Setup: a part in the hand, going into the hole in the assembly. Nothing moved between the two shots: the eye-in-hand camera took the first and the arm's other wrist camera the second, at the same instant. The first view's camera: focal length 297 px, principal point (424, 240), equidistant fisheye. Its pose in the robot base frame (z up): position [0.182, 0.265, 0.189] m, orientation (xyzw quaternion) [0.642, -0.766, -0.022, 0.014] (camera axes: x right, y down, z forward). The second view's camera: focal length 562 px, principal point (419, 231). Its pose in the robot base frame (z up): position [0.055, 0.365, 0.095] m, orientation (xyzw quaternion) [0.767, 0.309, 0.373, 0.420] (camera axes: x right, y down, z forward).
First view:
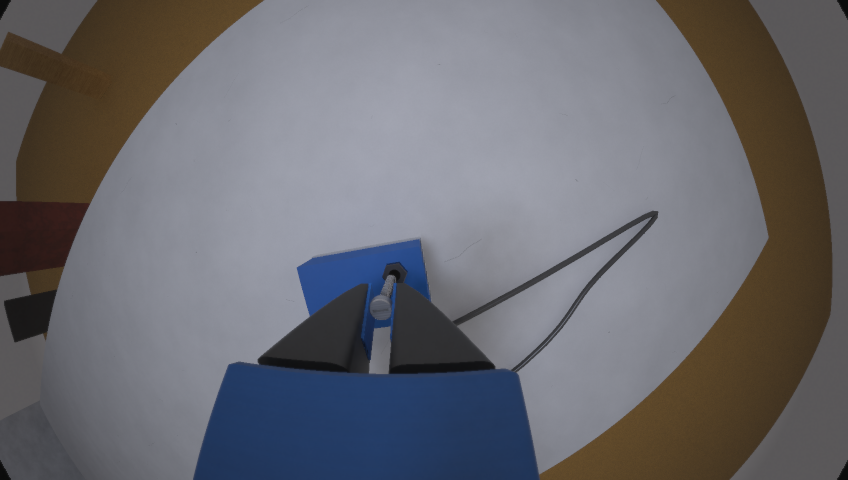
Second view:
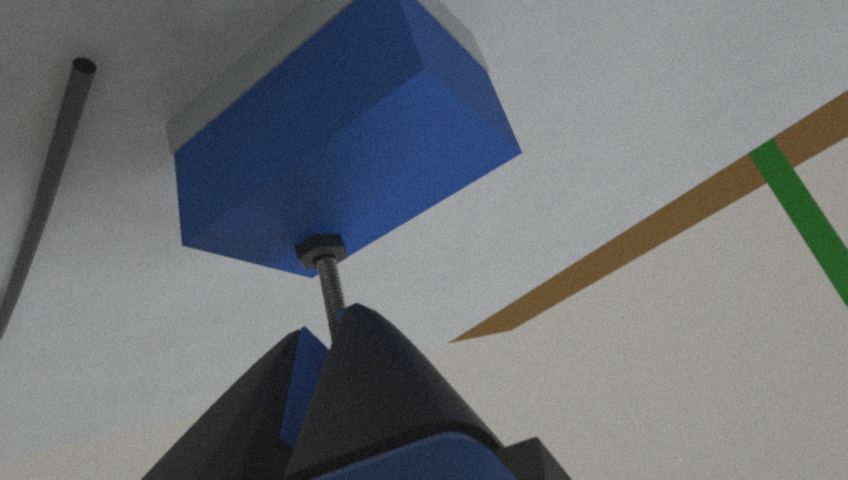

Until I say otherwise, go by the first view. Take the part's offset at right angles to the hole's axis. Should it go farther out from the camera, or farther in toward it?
Farther in toward the camera, 2 mm.
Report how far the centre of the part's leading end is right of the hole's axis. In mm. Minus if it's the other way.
-1
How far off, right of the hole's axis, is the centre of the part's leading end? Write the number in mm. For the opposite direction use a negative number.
-1
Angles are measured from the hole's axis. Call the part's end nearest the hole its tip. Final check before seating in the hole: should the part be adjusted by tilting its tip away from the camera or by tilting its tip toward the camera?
It should be adjusted by tilting its tip 5° away from the camera.
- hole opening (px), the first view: (394, 275)
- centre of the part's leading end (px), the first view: (391, 279)
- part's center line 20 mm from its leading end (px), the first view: (385, 295)
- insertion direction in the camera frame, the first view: [-0.01, -0.14, 0.99]
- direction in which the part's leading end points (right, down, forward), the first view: [0.02, -0.22, 0.97]
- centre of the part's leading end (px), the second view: (326, 262)
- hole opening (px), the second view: (323, 259)
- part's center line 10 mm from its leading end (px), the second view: (333, 297)
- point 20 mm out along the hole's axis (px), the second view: (339, 334)
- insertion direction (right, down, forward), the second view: [-0.26, -0.86, 0.45]
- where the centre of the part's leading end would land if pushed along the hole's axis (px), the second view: (325, 255)
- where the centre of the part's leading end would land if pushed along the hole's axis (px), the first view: (391, 278)
